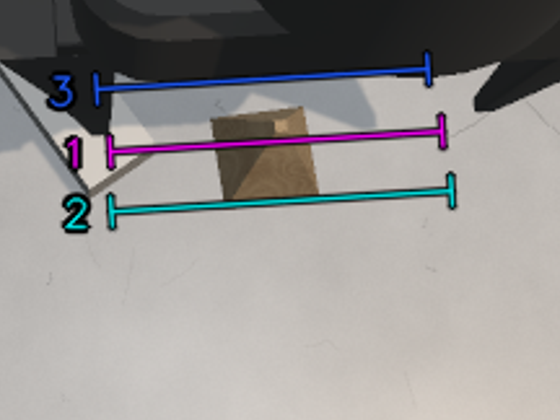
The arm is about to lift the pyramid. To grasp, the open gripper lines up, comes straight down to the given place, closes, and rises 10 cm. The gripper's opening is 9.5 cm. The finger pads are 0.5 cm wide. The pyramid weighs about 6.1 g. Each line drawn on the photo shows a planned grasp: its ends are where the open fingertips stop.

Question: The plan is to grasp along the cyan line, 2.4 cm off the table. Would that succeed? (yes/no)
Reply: no
